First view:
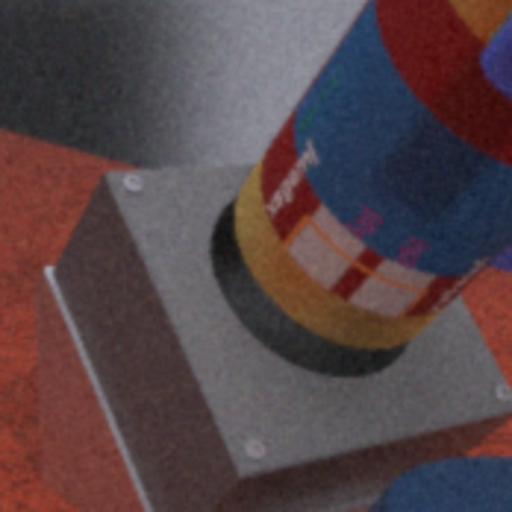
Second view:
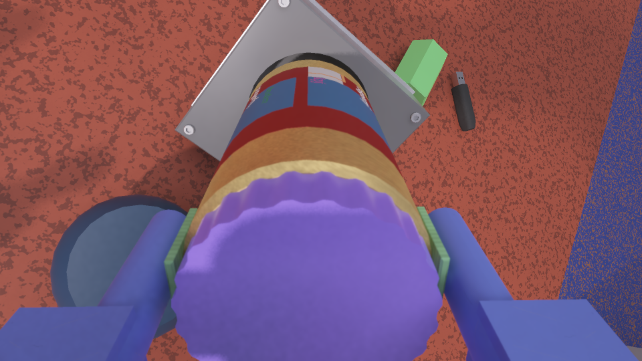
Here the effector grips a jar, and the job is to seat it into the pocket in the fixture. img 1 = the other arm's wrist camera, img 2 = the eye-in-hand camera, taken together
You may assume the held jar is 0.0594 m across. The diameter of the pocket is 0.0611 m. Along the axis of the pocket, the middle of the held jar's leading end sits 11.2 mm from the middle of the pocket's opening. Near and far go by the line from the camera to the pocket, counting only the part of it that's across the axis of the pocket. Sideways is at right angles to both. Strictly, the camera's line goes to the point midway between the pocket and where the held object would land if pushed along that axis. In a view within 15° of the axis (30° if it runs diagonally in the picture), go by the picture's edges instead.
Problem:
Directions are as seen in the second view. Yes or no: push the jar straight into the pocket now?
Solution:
Yes. It's lined up and straight, so slide it straight in.
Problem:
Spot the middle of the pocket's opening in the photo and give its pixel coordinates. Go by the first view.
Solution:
[316, 278]
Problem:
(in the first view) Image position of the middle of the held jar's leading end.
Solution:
[336, 254]
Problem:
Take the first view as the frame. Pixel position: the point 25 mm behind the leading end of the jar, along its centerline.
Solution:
[385, 195]
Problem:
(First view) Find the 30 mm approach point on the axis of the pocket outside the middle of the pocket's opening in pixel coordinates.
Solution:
[372, 210]
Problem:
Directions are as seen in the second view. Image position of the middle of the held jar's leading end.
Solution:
[309, 122]
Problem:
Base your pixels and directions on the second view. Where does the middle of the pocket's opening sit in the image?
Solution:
[309, 115]
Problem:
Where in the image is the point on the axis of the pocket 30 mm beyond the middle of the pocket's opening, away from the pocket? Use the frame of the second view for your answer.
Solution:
[309, 136]
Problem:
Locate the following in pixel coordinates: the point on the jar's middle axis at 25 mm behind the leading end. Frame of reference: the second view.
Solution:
[309, 142]
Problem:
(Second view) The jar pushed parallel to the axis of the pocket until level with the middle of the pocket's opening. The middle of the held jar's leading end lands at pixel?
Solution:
[309, 115]
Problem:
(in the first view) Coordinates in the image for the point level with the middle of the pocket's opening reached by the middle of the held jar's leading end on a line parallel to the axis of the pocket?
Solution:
[316, 278]
